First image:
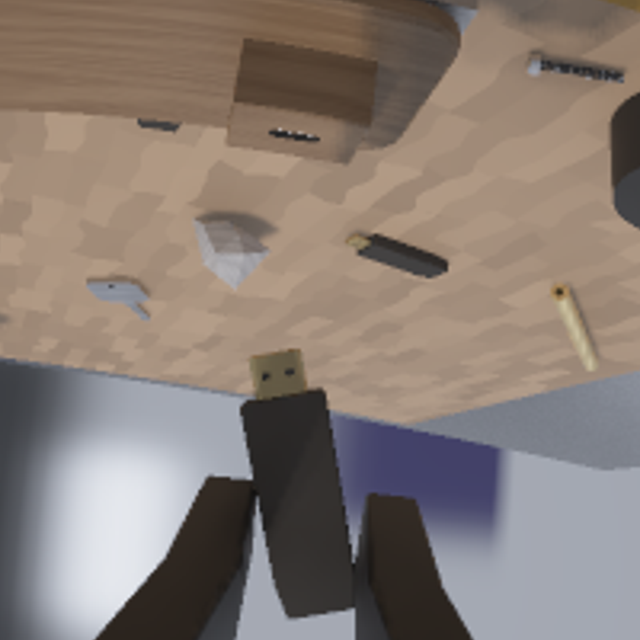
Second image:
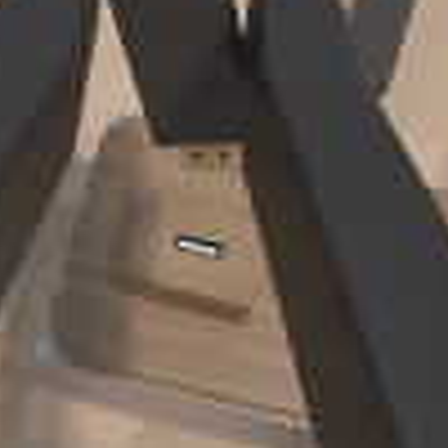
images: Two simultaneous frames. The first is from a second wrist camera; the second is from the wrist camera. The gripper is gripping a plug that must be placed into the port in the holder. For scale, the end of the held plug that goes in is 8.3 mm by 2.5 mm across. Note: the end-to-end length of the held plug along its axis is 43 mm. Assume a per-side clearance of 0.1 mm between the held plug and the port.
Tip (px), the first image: (274, 352)
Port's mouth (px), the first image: (294, 136)
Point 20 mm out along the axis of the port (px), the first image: (280, 245)
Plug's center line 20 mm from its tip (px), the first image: (296, 475)
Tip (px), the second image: (215, 163)
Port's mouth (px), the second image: (199, 246)
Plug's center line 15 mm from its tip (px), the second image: (195, 88)
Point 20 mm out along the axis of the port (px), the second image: (210, 207)
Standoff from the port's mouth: 38 mm
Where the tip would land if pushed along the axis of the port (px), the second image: (194, 245)
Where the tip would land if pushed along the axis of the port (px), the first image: (300, 137)
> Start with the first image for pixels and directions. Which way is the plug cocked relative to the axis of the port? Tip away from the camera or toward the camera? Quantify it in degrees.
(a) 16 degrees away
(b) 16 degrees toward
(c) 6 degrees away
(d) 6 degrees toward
b
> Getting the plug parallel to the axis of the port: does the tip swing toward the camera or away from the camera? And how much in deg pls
16 degrees away
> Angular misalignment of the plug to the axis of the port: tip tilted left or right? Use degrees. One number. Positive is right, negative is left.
-17
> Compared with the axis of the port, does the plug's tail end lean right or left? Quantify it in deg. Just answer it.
17 degrees right
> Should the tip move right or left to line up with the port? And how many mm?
1 mm left
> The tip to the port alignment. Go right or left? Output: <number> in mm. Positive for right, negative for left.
-1
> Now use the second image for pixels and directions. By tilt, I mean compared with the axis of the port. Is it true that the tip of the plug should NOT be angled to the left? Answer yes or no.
no
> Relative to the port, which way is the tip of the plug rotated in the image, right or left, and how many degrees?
Right, 18 degrees
